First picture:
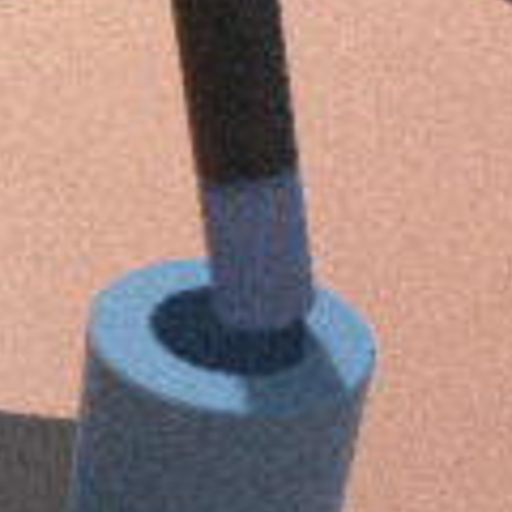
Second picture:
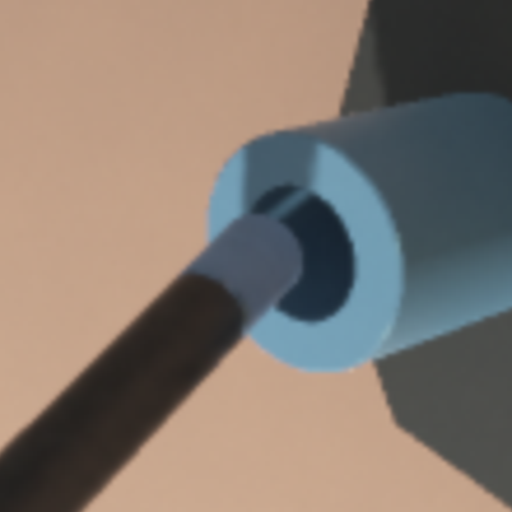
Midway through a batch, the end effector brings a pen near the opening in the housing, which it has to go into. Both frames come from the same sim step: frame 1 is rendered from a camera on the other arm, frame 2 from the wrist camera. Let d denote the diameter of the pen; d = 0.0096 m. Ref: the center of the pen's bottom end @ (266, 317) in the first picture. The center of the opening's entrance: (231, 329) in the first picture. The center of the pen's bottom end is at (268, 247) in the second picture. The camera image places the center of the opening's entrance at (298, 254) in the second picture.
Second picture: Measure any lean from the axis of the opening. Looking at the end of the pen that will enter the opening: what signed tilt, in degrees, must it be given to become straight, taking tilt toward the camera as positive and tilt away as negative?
4°

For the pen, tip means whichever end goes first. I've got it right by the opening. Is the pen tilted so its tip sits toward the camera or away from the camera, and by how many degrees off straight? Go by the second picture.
Tip away from the camera, 4°

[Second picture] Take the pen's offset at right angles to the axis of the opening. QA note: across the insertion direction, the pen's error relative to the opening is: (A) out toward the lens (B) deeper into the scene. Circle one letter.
B

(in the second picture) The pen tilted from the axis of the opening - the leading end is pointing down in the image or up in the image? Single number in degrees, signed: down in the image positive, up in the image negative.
-18

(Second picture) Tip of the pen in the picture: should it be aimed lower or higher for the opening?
lower
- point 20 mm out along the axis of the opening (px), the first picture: (261, 140)
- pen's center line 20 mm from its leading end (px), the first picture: (239, 113)
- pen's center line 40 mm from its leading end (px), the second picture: (81, 440)
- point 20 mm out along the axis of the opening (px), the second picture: (179, 291)
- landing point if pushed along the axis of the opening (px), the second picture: (275, 244)
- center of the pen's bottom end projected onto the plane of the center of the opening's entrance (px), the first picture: (264, 329)

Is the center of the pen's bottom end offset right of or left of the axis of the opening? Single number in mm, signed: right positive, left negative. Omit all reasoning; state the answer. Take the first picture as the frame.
3.1

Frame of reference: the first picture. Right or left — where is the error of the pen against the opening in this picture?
Right
